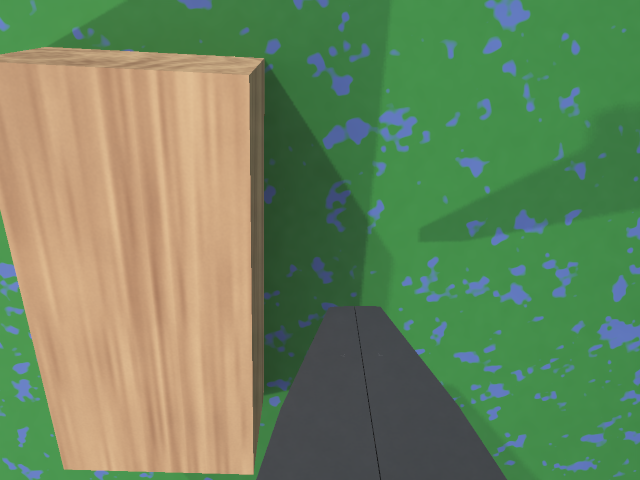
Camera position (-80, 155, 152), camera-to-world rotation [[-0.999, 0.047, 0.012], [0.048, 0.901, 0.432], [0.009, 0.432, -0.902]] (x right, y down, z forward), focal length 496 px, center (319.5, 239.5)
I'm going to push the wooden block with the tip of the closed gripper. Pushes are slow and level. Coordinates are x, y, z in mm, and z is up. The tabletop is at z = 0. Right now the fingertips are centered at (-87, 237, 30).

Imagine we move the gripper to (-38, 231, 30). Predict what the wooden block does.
It slides along with almost no turn.
